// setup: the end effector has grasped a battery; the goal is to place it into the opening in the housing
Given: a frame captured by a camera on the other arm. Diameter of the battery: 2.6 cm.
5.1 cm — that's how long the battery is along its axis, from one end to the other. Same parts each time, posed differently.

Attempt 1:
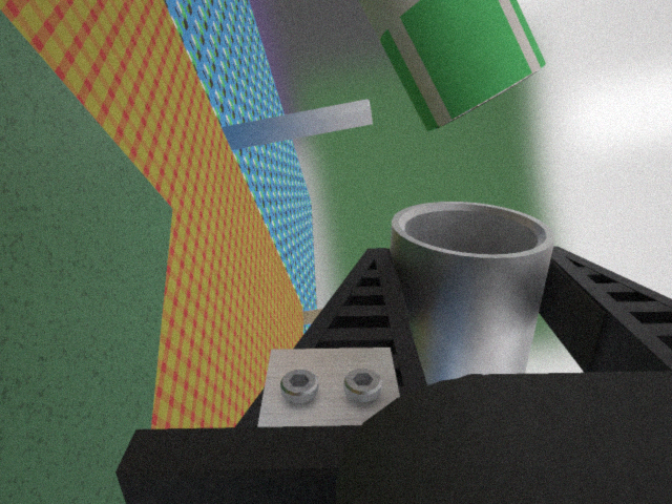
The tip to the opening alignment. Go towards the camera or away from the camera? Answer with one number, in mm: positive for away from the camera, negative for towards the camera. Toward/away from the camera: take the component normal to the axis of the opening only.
-11.5
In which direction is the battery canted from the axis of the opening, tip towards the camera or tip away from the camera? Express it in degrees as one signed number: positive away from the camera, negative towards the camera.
-2

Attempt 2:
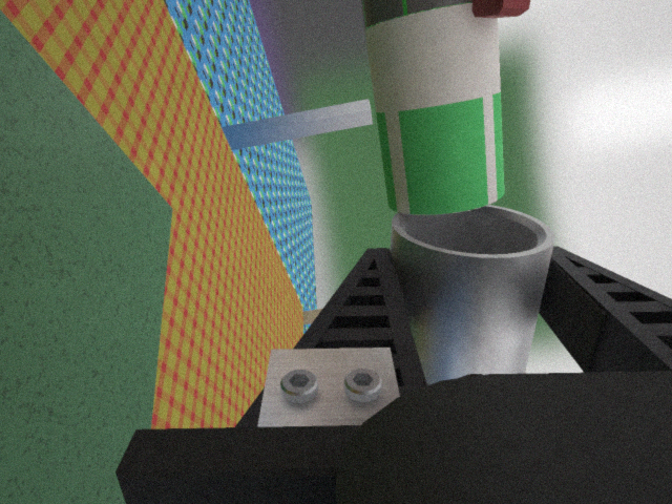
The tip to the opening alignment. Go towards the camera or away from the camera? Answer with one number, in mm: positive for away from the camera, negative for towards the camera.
-9.9
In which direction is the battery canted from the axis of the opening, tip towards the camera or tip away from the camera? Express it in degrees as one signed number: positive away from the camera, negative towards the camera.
-1

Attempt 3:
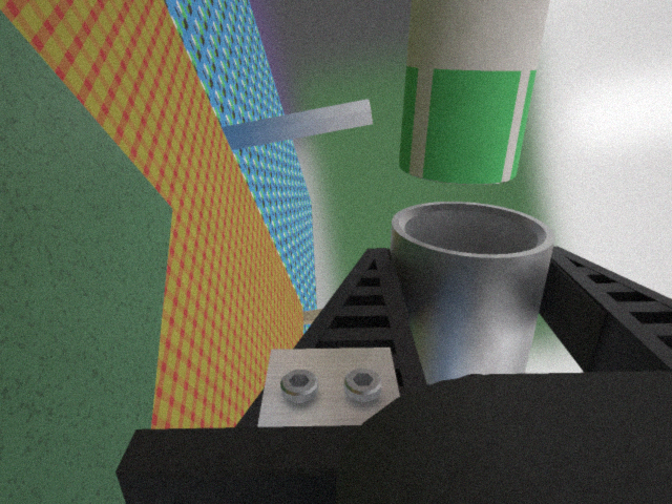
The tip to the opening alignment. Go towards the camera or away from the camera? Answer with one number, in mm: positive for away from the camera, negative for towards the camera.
-12.2
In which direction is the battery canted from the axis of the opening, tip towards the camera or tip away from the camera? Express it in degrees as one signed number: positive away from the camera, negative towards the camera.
1
